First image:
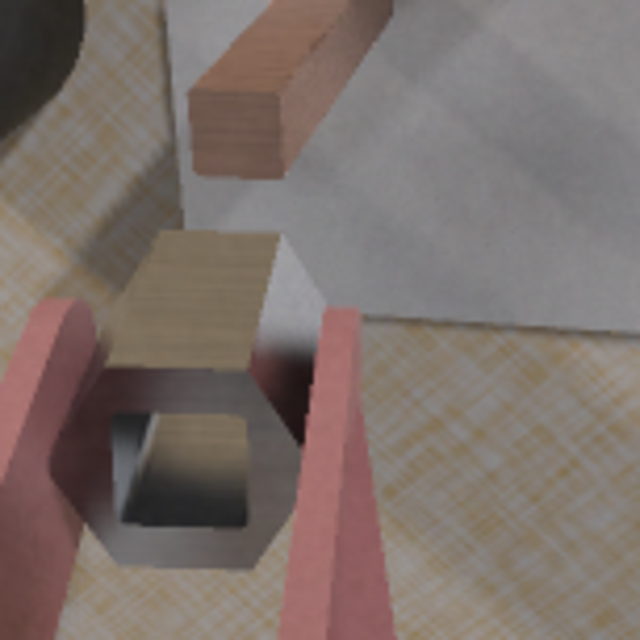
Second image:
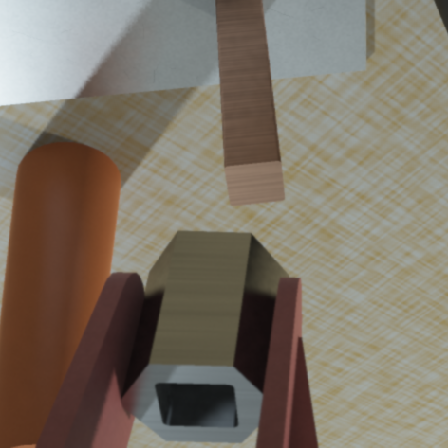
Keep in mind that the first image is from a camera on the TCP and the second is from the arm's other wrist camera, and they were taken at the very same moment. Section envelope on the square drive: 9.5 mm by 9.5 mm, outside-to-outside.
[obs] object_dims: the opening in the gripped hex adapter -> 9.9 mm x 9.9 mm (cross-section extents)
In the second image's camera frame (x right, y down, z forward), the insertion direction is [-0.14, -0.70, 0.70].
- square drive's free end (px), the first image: (235, 134)
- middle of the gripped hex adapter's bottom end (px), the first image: (224, 320)
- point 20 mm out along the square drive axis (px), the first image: (170, 216)
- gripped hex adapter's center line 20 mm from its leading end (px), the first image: (186, 451)
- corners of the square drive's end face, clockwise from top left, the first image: (186, 87), (279, 92), (284, 181), (193, 176)
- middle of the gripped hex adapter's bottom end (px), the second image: (219, 271)
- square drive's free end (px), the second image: (255, 183)
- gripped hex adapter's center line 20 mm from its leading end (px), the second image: (200, 388)
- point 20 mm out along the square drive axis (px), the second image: (263, 273)
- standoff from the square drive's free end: 24.9 mm
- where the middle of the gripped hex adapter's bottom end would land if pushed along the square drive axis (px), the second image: (214, 155)
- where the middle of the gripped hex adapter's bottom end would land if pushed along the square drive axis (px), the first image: (297, 205)
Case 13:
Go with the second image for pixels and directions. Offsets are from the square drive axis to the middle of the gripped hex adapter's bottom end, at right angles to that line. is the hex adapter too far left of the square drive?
yes
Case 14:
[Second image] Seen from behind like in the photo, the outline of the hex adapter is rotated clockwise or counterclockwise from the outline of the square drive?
clockwise
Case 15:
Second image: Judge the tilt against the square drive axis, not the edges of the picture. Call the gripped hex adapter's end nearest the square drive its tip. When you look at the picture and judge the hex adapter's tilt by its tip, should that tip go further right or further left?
The tip should go further left.
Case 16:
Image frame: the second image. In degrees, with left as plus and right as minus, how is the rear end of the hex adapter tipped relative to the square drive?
+9°
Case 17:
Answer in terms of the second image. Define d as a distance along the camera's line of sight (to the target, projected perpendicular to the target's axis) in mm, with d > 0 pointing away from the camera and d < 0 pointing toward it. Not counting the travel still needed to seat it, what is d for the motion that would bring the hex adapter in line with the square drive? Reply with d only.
6.9
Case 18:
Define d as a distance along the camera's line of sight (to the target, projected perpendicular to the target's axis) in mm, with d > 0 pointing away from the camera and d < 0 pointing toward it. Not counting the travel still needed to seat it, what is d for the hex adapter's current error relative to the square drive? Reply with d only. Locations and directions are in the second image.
-6.9
